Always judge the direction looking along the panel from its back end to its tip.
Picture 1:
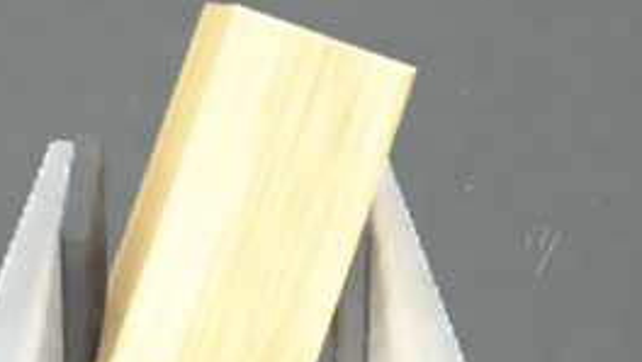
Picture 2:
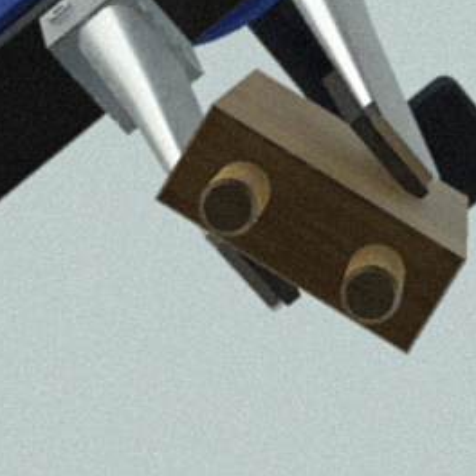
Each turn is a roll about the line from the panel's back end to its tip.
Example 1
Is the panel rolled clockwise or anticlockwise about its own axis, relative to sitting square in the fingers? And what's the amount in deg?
clockwise, 19 deg
